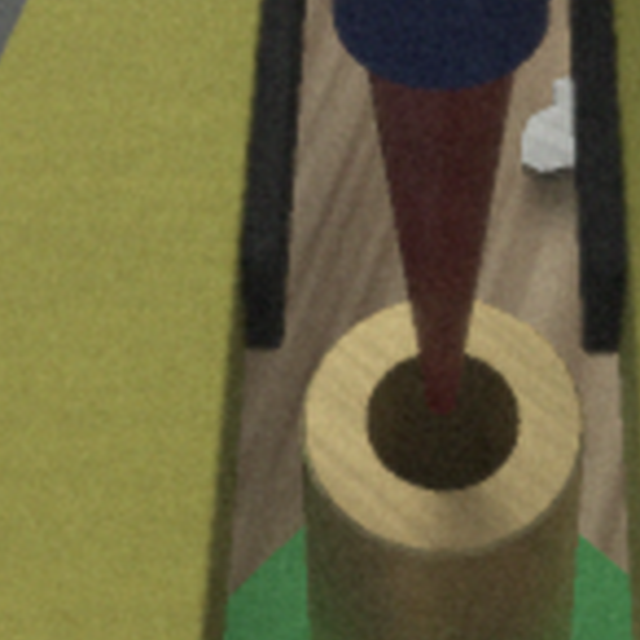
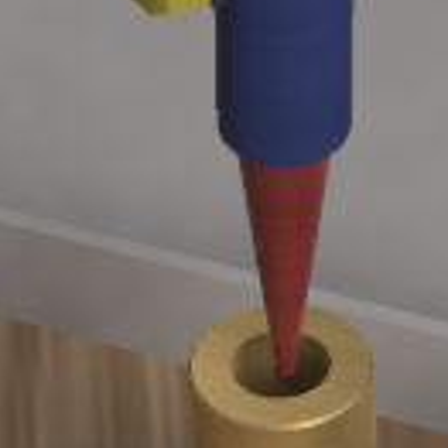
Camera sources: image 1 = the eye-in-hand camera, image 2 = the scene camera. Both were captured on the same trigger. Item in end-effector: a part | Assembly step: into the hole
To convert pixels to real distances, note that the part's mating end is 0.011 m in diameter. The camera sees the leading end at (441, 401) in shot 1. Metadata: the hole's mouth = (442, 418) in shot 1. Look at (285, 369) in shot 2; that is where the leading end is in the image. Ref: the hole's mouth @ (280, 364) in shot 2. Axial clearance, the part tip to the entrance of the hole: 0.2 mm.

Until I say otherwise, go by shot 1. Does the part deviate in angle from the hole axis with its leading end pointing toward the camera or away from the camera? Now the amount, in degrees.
4.8 deg toward
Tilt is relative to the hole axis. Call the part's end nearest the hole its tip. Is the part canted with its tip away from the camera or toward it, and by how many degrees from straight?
Tip toward the camera, 4.8°
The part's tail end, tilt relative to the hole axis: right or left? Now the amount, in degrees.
0.5 deg left
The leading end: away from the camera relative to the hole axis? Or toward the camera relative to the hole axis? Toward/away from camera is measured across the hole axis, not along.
Away
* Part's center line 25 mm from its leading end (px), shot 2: (284, 210)
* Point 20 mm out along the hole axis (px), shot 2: (273, 229)
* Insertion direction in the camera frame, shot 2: [0.03, 0.71, 0.71]
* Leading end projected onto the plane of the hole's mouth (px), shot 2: (285, 370)
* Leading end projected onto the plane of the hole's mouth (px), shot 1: (441, 403)
